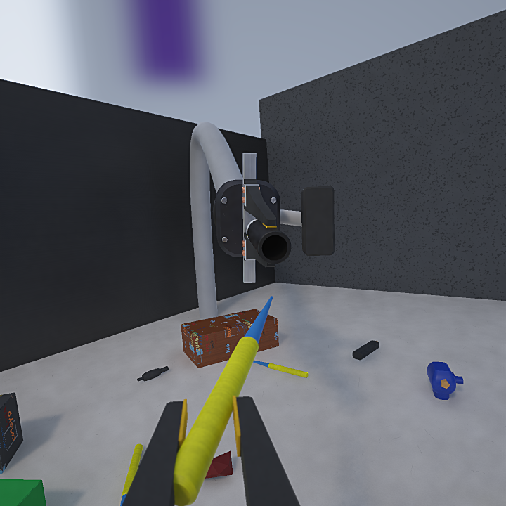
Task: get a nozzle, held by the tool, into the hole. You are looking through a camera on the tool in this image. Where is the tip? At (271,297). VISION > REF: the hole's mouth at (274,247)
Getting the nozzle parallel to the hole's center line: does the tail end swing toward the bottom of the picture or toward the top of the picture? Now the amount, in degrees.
Up, 1°
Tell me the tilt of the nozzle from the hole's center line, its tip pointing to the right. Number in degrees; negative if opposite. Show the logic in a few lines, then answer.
Tip at (271,297)
50 mm back along its center line: (249,344)
If it were straight, that would be at (296,344)
The difference has a component of 46.0 px to the left
At about 2.71 px/mm, that's 46.0 / 2.71 = 17.0 mm
Its tail end leans asin(17.0 / 50) = 20° that way, so its tip points to the right
Answer: 20
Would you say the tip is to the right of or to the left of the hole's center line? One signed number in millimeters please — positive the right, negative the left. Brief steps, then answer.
Tip at (271,297), hole at (274,247)
Gap along the axis ≈ 11.5 mm
Pushed straight in, it lands at (268,289)
Its miss has a component of 6.1 px to the left
Scale that way ≈ 1.85 px/mm
Offset = 6.1 / 1.85 = 3.3 mm
Answer: -3.3
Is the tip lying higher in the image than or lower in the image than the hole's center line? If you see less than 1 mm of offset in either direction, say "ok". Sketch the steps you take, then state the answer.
Tip at (271,297), hole at (274,247)
Gap along the axis ≈ 11.5 mm
Pushed straight in, it lands at (268,289)
Its miss has a component of 41.8 px toward the bottom of the picture
Scale that way ≈ 1.81 px/mm
Offset = 41.8 / 1.81 = 23.1 mm
Answer: Lower
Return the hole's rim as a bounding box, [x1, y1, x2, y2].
[262, 235, 287, 260]
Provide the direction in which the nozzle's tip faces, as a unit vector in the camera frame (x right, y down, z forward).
[0.23, -0.24, 0.94]
